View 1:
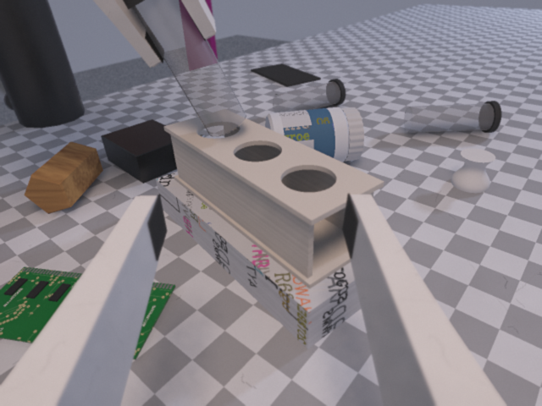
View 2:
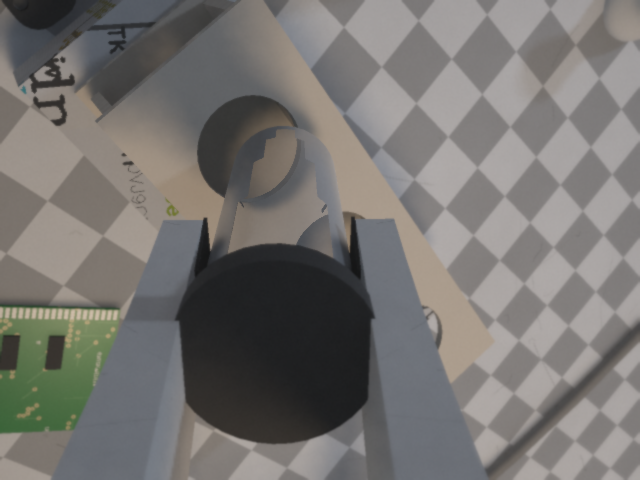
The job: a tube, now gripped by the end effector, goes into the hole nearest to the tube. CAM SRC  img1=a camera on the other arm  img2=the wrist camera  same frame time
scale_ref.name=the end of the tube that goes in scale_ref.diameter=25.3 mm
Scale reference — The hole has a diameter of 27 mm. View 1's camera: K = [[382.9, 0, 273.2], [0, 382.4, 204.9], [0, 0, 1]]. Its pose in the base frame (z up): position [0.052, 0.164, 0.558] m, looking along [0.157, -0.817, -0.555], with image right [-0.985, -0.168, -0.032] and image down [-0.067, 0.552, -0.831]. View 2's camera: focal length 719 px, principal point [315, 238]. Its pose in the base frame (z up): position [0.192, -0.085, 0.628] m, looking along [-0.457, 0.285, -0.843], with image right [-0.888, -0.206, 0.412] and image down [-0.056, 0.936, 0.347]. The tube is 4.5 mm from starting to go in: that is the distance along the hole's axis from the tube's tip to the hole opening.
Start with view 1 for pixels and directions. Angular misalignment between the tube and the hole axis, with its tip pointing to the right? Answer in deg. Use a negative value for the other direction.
23
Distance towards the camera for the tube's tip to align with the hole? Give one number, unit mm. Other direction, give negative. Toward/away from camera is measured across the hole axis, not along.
-7
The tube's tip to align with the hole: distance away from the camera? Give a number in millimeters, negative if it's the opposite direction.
7
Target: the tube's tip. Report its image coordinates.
[228, 125]
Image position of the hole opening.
[218, 129]
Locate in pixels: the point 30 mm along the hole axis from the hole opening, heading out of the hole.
[212, 81]
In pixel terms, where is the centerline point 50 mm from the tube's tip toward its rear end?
[183, 46]
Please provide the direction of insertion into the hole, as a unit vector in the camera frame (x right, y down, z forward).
[0.03, 0.83, 0.56]
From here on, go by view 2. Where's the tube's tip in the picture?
[284, 175]
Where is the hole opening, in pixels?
[250, 150]
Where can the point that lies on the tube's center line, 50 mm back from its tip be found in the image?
[280, 260]
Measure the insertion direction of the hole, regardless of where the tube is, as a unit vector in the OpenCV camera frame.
[-0.41, -0.35, 0.84]
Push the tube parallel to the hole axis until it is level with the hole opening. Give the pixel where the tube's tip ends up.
[277, 170]
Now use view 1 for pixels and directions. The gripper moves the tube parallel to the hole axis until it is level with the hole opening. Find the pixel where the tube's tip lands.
[229, 132]
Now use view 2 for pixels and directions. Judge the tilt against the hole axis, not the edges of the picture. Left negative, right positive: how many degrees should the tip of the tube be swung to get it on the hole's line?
-23°
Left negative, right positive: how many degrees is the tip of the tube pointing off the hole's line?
23°
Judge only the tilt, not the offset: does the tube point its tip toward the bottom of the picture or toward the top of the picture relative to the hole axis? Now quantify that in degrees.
up, 1°
